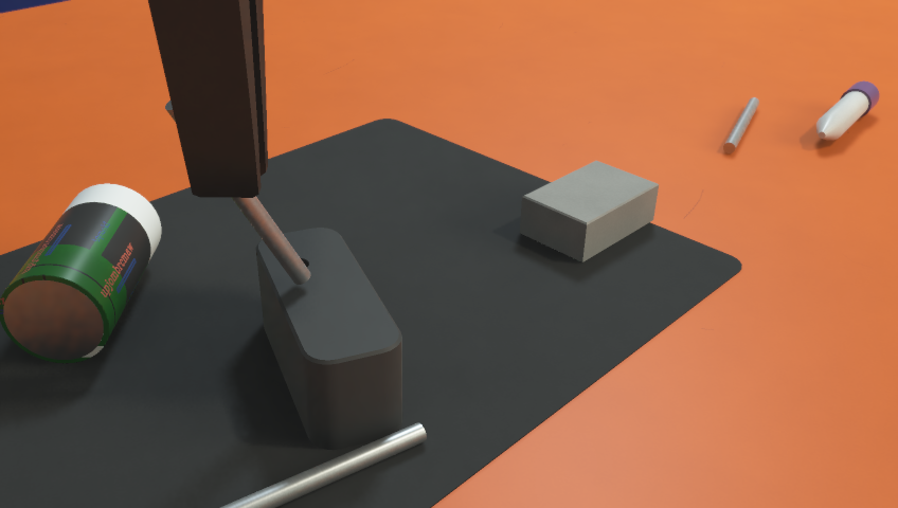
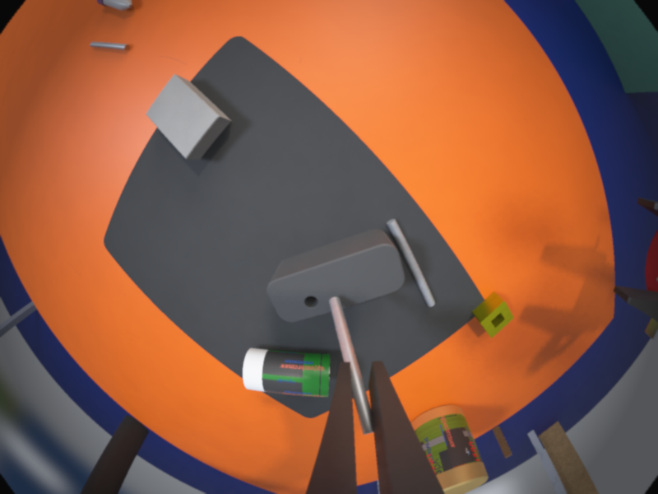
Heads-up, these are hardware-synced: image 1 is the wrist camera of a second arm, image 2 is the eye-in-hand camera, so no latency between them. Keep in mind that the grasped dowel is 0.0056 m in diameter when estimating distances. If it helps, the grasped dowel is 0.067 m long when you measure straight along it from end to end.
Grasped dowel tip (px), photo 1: [302, 277]
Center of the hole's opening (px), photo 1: [296, 264]
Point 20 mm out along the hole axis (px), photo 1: [292, 207]
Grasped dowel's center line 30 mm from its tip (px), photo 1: [251, 207]
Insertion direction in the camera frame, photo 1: [-0.02, 0.86, 0.51]
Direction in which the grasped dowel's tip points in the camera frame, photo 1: [0.36, 0.66, 0.66]
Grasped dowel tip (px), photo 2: [334, 300]
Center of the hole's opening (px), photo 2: [311, 302]
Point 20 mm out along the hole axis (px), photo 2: [307, 324]
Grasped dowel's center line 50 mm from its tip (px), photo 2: [359, 394]
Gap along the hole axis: 3.0 mm
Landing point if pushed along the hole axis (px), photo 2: [334, 297]
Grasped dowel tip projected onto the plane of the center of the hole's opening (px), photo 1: [302, 285]

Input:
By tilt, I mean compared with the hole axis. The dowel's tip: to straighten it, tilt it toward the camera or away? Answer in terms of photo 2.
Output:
Away, by 22°.

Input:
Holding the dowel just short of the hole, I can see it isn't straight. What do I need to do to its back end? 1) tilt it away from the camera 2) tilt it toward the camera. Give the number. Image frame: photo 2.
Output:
2

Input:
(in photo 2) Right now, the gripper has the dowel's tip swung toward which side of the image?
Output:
Left

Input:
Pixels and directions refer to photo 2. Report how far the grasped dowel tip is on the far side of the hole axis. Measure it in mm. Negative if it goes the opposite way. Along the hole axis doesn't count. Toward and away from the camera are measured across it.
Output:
-4.3

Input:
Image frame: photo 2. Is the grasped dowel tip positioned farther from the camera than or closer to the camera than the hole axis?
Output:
Closer

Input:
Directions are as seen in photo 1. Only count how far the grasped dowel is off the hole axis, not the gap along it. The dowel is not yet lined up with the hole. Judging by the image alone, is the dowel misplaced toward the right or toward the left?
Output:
Toward the right

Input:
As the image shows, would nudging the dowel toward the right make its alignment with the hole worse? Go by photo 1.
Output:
Yes
